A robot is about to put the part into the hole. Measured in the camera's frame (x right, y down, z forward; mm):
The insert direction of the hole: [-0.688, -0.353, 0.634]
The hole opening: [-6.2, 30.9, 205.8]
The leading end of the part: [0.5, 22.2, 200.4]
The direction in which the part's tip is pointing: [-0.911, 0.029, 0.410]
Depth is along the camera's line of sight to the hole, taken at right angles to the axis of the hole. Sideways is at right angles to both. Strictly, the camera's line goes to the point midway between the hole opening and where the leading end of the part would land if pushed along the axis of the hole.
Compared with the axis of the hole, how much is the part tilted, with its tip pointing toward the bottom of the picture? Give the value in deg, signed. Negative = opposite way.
28

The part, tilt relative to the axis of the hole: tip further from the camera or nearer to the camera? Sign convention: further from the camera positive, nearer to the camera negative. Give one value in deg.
-8

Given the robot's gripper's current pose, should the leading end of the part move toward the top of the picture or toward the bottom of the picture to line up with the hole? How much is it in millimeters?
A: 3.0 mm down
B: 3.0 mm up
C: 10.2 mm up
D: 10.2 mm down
D
